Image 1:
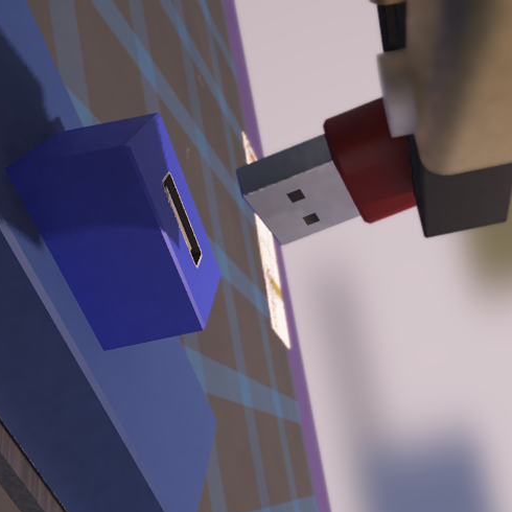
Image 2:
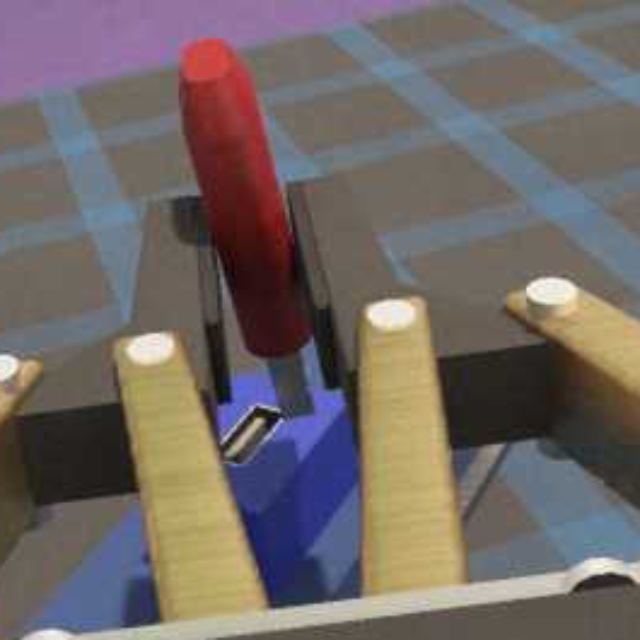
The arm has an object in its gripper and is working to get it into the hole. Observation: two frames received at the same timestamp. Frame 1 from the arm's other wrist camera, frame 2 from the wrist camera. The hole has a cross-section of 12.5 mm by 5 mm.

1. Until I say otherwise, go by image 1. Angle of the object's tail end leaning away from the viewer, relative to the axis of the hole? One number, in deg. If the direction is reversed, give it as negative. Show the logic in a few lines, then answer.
If it were straight, the object would be seen about 80° from end-on
It's seen about 77° from end-on
Its tail end leans 80 - 77 = 3° toward the viewer, so its tip points away from the viewer
Final answer: -3
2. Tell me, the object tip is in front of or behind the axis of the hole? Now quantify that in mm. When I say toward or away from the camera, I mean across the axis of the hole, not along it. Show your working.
Image 1: tip at (259, 210), hole at (183, 220)
Image 2: tip at (293, 385), hole at (249, 434)
Let g be the gap along the axis, d the offset away from image 1's camera, and s the offset downward in image 1
s ≈ 0.6 mm
In image 1 it looks 9.5 mm out along the axis: 0.96 g + 0.27 d = 9.5
In image 2 it looks 6.8 mm across the axis (right is positive): -0.6 d + 0.8 s = 6.8
Solving: g = 12.9 mm, d = -10.5 mm
Final answer: in front, 10.5 mm
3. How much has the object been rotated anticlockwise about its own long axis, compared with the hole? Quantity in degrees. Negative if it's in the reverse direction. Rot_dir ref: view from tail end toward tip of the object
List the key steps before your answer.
Across its tip, its midline runs from (255, 196) to (263, 223)
Matched to the hole, that would run from (260, 204) to (258, 215)
So it's rolled about 35° anticlockwise
Final answer: 35
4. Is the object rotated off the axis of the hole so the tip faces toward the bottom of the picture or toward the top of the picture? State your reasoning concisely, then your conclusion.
Tip at (259, 210)
10 mm back along its center line: (330, 181)
If it were straight, that would be at (335, 194)
The difference has a component of 13.3 px toward the top of the picture
At about 8.13 px/mm, that's 13.3 / 8.13 = 1.6 mm
Its tail end leans asin(1.6 / 10) = 9° that way, so its tip points toward the bottom of the picture
Final answer: down
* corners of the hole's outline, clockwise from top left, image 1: (169, 173), (201, 253), (196, 266), (162, 183)
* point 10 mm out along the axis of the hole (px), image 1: (251, 207)
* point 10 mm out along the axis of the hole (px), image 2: (239, 376)
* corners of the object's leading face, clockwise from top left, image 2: (271, 358), (303, 351), (316, 414), (282, 422)
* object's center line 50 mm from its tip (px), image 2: (208, 67)
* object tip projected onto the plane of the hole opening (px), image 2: (304, 464)
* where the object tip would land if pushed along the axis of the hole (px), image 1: (161, 229)
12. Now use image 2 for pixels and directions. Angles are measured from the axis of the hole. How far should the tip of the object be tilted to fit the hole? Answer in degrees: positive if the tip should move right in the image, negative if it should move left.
-5°
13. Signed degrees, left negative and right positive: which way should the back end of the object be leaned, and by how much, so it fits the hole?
+5°
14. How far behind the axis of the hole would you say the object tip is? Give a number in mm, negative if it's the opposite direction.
-8.0
